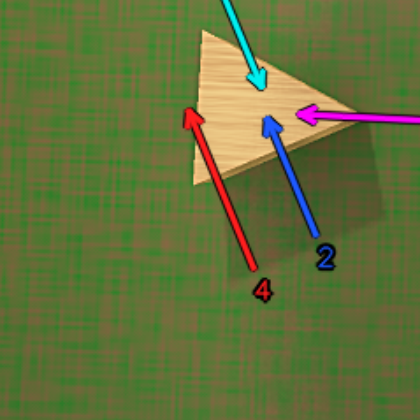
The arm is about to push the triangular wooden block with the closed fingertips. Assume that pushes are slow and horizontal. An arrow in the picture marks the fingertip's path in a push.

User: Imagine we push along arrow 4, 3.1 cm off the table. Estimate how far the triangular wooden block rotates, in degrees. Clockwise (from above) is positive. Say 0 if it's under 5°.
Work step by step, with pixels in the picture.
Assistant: The push goes from (253, 268) to (188, 111).
In the picture, it goes mostly up.
The center of mass is at (263, 111). Projected to the push's height, it's at (258, 111).
The push's line passes left of the center of mass.
Pushing up, left of the center of mass, turns it clockwise.
Answer: 50
